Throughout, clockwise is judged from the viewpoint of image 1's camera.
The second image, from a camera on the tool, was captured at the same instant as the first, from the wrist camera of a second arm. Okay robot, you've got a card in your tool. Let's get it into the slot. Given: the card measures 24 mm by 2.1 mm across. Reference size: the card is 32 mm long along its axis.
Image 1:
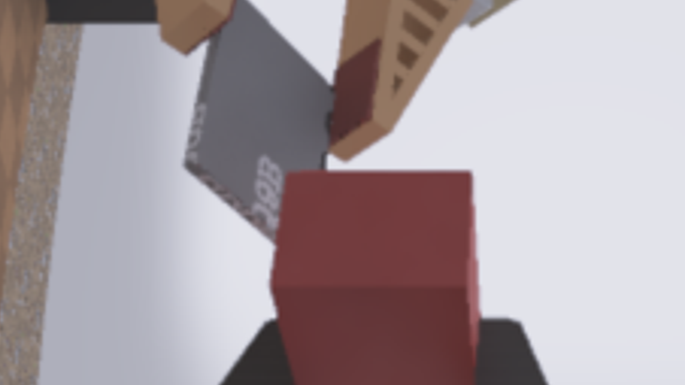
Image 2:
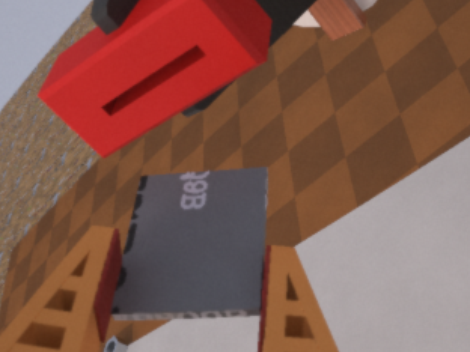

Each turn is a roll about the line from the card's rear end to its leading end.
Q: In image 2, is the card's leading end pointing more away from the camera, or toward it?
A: away
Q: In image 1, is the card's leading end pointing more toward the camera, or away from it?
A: toward
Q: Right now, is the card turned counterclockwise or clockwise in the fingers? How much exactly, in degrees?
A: 12.3 degrees clockwise
